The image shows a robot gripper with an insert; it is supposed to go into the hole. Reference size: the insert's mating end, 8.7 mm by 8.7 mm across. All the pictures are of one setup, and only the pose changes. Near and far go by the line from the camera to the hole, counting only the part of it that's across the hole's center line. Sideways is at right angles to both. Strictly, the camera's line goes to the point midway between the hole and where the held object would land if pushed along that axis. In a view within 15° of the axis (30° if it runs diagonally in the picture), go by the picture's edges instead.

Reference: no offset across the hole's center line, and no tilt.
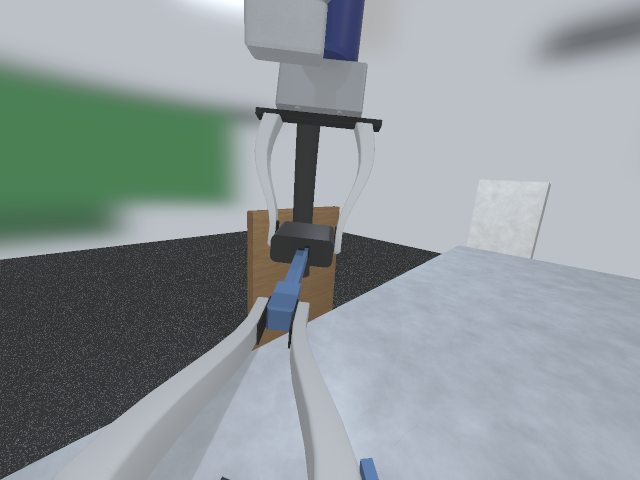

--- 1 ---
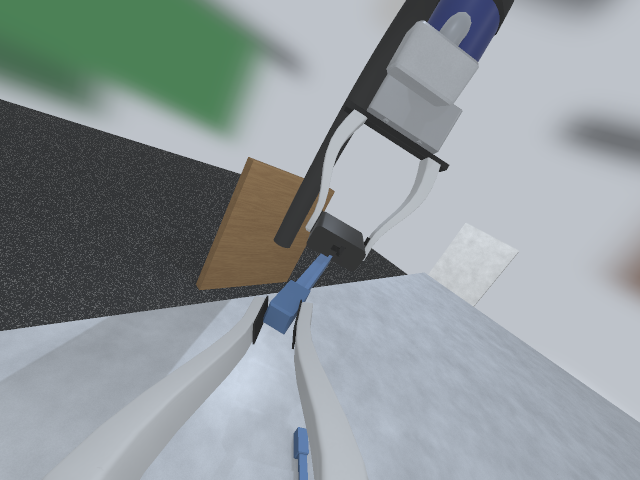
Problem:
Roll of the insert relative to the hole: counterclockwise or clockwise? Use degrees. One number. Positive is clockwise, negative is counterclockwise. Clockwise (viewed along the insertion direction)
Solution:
-6
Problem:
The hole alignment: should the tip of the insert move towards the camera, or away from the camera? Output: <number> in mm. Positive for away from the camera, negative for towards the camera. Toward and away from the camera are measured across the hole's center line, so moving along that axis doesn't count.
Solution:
1.8
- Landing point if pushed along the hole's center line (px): (327, 246)

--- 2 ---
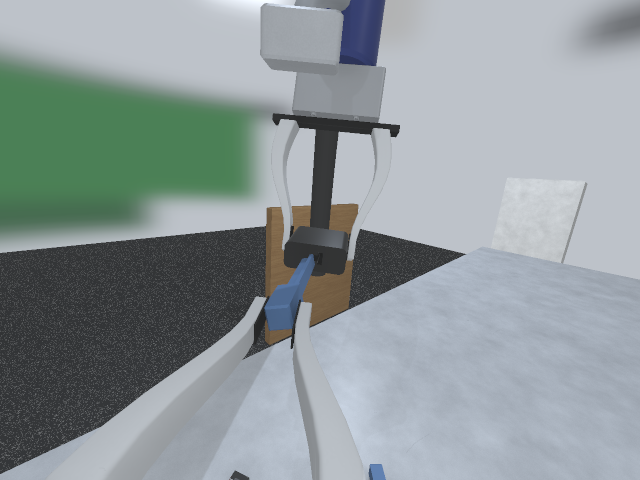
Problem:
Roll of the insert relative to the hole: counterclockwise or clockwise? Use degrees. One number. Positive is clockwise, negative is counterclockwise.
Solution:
-16
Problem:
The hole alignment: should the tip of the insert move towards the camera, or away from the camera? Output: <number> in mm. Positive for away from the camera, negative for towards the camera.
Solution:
-2.1
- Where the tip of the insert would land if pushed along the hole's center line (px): (309, 258)

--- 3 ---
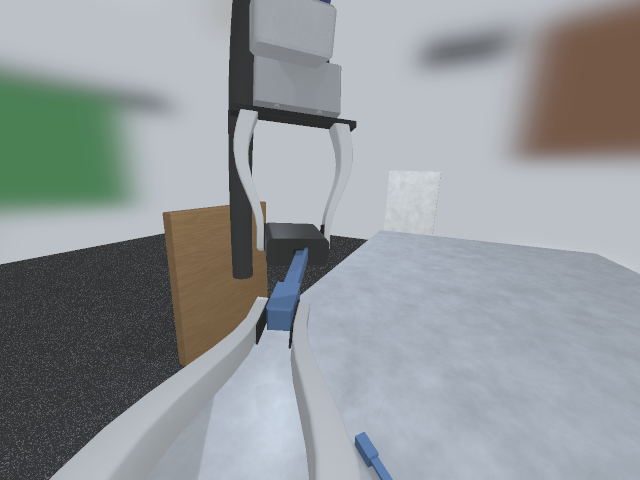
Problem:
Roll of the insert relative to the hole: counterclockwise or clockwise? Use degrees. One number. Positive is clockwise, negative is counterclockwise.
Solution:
-4
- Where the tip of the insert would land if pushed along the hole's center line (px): (301, 251)

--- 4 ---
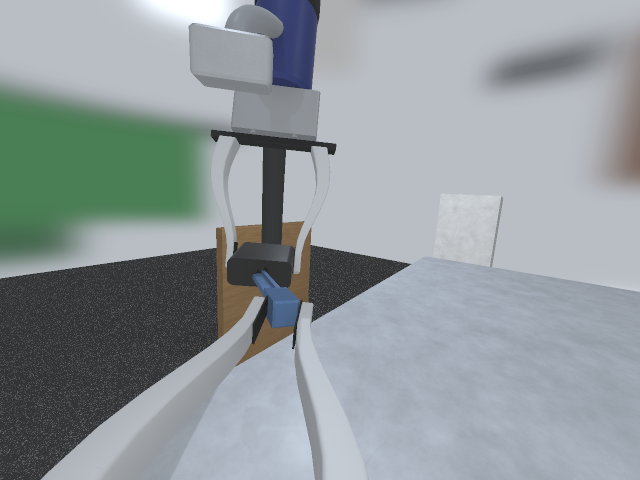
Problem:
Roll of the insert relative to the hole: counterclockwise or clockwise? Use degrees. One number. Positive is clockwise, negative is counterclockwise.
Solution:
0
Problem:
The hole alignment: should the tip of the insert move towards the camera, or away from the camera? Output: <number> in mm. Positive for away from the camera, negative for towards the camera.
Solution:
-1.4
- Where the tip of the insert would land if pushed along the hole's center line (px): (259, 274)

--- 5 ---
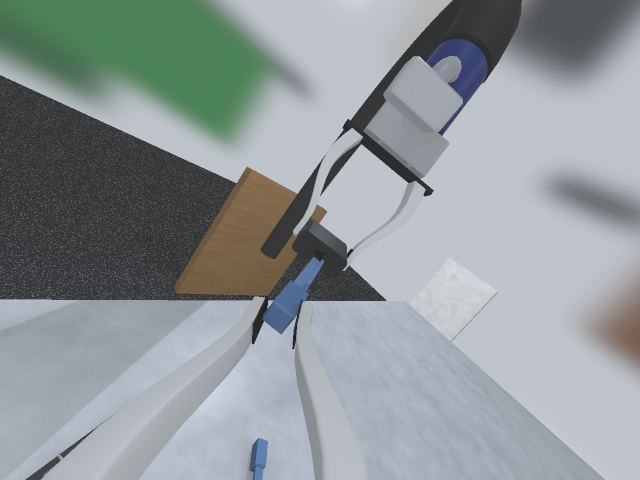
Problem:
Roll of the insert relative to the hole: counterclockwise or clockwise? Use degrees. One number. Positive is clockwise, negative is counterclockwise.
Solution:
-2
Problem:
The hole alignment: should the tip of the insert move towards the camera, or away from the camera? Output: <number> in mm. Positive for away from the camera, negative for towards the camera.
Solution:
4.0
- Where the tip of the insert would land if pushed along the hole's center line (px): (319, 250)

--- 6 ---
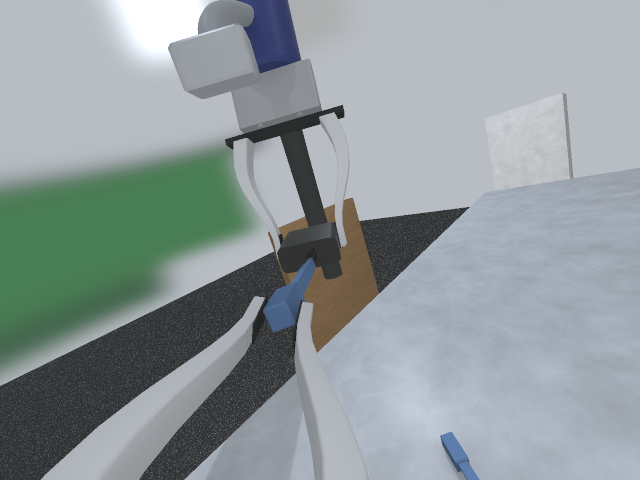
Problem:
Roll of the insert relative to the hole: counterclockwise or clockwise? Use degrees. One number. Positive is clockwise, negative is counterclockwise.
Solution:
-10
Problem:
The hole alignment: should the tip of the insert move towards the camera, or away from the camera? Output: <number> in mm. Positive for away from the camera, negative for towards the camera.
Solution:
-4.4
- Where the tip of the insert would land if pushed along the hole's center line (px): (309, 260)

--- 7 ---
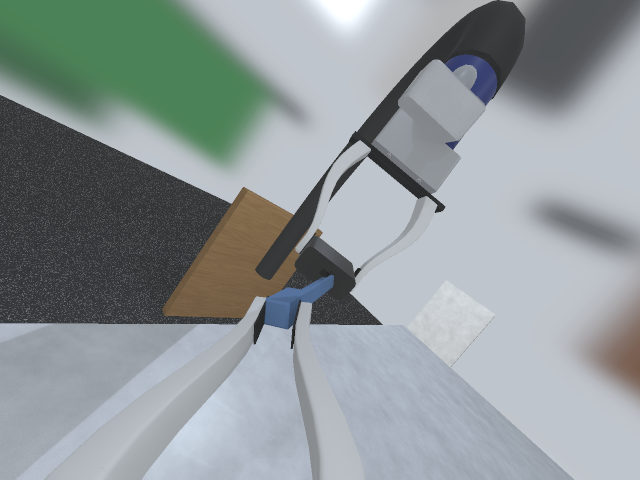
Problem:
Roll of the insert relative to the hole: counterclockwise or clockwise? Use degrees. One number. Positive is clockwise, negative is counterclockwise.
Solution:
-35
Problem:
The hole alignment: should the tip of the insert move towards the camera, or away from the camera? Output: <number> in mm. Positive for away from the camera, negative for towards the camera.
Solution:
-2.0
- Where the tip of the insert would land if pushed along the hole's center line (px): (328, 277)
